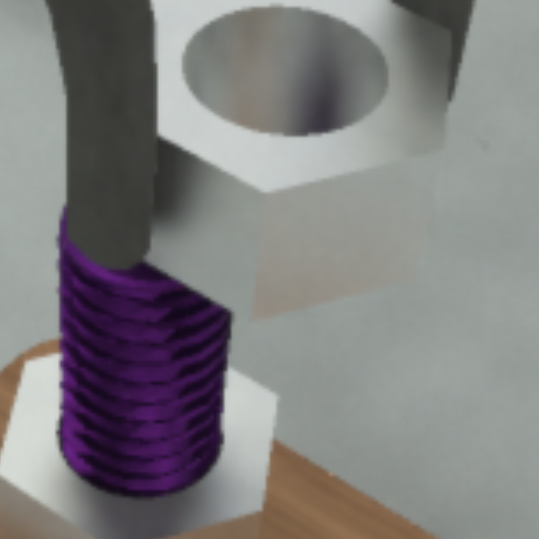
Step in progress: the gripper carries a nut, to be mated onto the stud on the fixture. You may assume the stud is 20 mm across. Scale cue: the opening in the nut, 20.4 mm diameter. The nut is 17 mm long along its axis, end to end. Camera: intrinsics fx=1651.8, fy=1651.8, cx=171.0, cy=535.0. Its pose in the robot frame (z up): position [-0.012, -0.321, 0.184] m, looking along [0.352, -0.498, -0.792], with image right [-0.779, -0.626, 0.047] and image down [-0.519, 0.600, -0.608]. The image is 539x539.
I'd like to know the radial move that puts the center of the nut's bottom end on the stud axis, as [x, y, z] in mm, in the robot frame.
[8.5, 9.6, 0.0]
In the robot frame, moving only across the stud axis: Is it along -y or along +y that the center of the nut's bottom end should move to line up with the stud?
+y
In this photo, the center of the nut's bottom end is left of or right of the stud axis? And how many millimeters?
12 mm right
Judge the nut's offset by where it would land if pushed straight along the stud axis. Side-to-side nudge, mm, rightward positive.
-12 mm
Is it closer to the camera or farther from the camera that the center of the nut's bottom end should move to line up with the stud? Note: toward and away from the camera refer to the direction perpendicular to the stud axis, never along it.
Closer
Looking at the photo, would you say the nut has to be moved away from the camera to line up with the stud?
No
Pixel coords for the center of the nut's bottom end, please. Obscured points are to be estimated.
[270, 201]
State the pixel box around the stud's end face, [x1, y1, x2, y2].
[65, 165, 235, 280]
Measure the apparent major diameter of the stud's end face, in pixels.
171
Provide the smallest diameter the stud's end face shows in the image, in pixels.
115
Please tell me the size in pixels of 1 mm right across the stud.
9.5
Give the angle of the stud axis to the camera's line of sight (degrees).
48
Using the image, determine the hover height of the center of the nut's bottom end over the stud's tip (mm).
1
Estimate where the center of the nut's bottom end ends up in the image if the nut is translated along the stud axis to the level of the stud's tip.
[268, 211]
